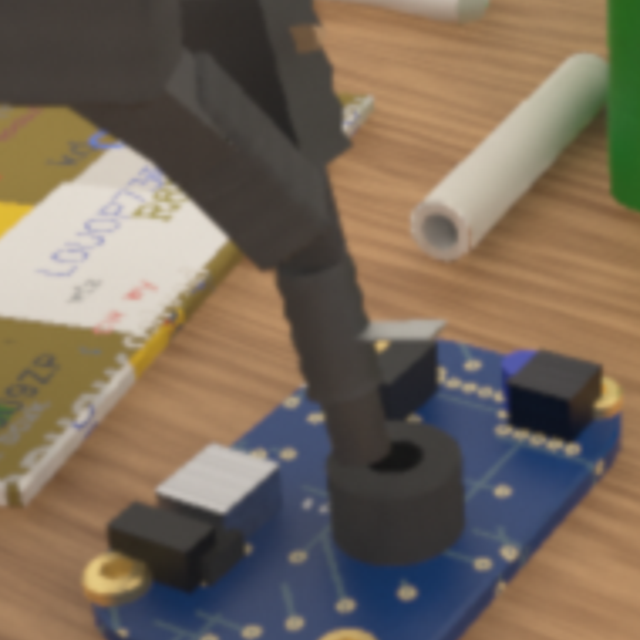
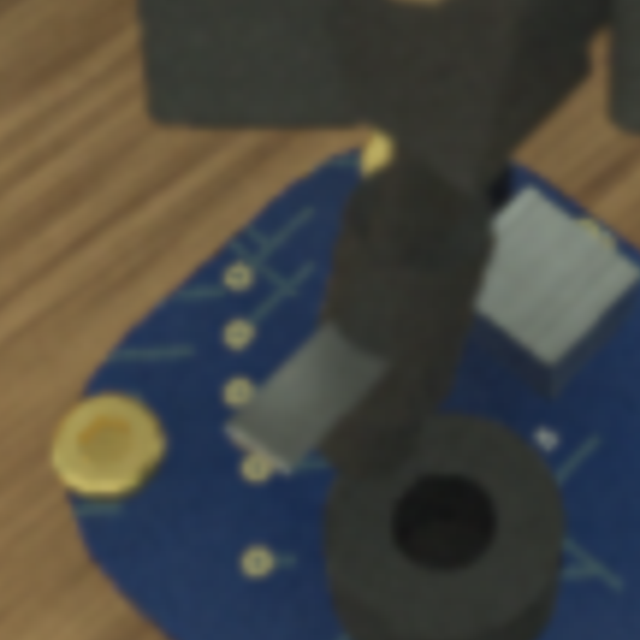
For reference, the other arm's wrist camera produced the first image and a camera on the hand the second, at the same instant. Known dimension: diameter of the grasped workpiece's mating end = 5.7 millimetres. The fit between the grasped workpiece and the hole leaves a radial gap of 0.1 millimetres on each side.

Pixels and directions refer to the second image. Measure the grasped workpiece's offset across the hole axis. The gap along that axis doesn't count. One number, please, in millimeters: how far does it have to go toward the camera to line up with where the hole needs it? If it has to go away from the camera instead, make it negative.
+4 mm

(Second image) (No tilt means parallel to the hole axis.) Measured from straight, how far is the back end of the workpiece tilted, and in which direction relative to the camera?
8°, away from the camera

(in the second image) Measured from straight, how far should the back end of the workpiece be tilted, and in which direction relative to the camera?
8°, toward the camera

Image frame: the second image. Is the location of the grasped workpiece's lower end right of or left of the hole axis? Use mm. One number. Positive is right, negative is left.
-4

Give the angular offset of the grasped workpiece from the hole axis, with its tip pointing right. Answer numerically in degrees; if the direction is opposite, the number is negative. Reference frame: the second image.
-11
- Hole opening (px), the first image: (393, 456)
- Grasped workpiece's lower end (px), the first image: (363, 453)
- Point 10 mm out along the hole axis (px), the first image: (387, 371)
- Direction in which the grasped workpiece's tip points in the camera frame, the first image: [0.20, 0.93, 0.30]
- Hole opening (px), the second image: (444, 520)
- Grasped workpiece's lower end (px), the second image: (363, 437)
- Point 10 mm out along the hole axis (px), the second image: (441, 449)
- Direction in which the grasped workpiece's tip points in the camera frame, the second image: [-0.25, 0.63, 0.74]
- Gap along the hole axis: 4 mm
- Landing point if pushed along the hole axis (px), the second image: (366, 465)
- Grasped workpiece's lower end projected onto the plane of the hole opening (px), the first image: (366, 486)

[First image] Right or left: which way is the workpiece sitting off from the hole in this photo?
left

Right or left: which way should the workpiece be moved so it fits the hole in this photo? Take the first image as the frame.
right
